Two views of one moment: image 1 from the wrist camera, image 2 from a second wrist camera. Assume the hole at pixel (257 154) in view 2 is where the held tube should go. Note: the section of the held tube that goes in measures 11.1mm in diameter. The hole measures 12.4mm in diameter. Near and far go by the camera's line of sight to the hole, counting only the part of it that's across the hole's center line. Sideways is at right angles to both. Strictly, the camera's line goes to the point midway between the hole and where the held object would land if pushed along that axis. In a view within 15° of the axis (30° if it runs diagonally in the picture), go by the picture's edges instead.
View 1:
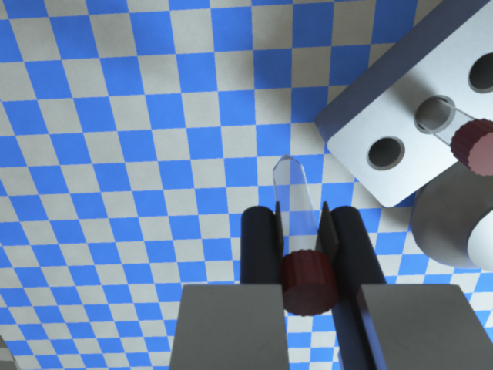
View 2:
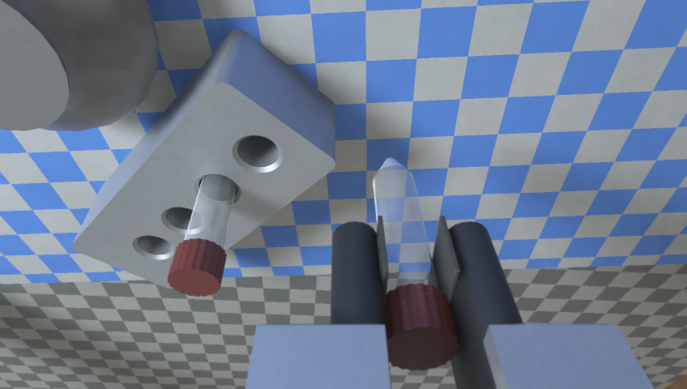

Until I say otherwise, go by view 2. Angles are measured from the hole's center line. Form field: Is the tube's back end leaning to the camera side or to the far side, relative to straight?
The back end leans 9° to the camera side.

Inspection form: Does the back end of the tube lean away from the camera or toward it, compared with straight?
The back end leans 9° toward the camera.

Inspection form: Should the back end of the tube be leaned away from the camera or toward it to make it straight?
The back end should be leaned 9° away from the camera.

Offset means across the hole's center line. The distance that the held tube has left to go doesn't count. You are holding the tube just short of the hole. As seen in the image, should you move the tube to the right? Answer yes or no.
No

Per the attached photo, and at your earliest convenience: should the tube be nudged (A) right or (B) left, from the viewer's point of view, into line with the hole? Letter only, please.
B
